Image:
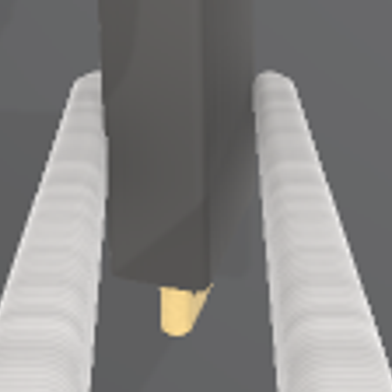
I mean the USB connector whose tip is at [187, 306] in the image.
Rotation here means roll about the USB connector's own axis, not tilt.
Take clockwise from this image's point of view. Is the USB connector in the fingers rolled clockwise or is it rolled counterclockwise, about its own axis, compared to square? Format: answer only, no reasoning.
Clockwise
